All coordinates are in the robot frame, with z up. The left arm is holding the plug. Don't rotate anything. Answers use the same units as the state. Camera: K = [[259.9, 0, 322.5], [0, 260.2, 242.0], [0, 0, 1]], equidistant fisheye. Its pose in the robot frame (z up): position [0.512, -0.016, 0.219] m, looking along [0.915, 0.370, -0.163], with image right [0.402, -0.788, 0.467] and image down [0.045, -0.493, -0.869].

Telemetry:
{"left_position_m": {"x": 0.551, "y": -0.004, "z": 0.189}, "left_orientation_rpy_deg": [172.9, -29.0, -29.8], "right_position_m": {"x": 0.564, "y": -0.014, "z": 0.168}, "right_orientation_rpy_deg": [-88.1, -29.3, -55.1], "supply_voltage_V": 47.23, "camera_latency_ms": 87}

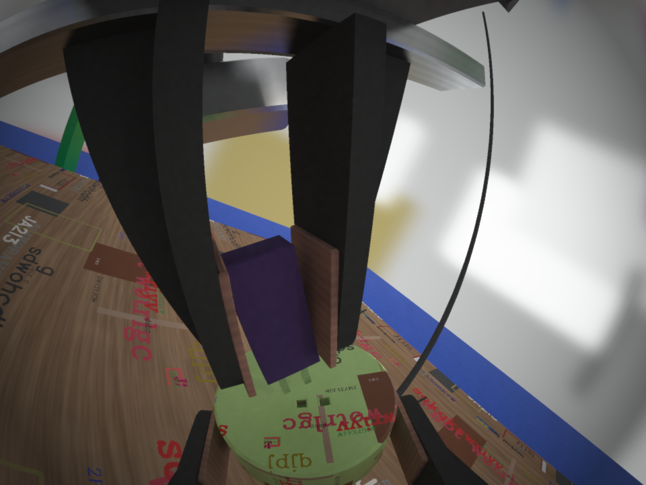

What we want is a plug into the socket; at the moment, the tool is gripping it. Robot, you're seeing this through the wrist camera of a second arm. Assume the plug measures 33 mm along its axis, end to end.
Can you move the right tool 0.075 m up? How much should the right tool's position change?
{"x": 0.000, "y": 0.000, "z": 0.075}
